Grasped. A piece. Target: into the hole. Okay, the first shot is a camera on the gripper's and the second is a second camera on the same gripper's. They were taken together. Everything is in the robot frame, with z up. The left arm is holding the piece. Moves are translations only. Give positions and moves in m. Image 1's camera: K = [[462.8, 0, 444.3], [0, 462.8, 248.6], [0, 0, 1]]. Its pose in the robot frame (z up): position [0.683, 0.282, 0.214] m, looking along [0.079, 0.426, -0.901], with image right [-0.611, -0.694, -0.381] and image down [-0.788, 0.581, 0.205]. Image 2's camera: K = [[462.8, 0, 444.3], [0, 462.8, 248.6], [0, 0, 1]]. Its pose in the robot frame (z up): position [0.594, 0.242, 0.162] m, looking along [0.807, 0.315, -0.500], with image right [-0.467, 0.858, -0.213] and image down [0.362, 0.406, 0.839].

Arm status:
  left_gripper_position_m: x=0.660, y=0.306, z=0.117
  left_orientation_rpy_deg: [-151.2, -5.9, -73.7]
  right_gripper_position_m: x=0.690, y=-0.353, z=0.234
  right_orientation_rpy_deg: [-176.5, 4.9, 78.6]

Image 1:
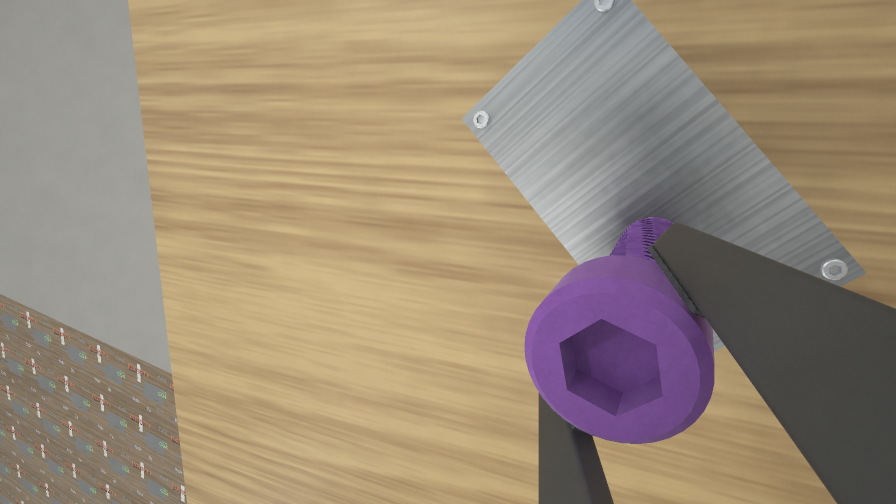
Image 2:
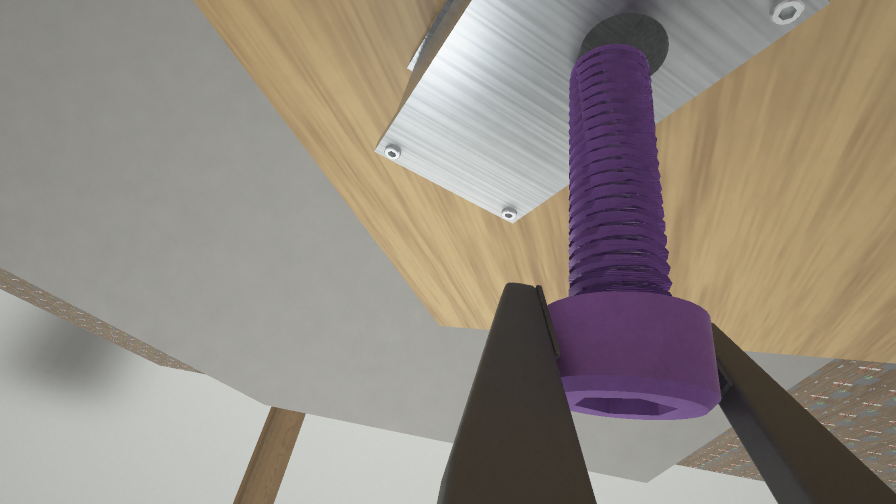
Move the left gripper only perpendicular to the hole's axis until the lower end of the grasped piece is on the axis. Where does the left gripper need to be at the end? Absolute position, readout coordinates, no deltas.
x=0.654, y=0.305, z=0.117
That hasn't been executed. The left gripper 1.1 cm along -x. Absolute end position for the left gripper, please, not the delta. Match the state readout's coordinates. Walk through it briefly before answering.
Now at x=0.660, y=0.306, z=0.117
Move by x=-0.011, y=0.000, z=0.000
x: 0.660 - 0.011 = 0.649
y: 0.306 + 0.000 = 0.306
z: 0.117 + 0.000 = 0.117
So: x=0.649, y=0.306, z=0.117
